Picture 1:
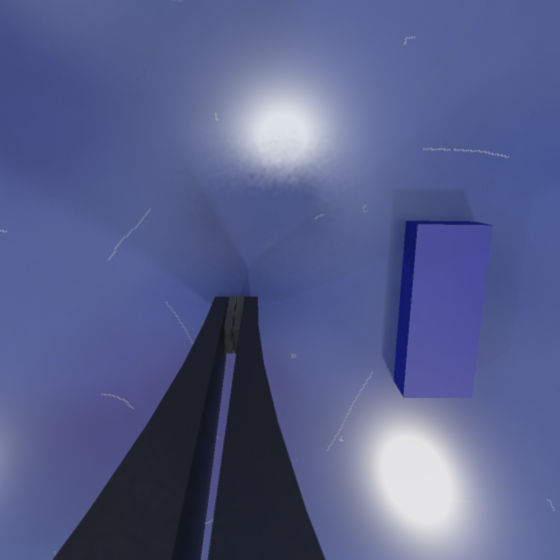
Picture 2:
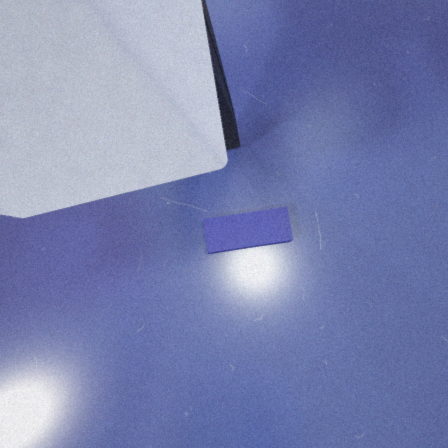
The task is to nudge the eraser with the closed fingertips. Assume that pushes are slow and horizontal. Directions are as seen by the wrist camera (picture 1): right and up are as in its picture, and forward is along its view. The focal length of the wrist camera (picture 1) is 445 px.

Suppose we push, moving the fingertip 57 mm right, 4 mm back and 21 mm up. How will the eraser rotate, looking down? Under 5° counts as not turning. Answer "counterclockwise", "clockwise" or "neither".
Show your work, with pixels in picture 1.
The push goes from [237, 307] to [439, 235].
In picture 1, it goes mostly right.
The center of mass is at [439, 309].
The push's line passes above the center of mass.
Pushing right, above the center of mass, turns it clockwise.
Answer: clockwise
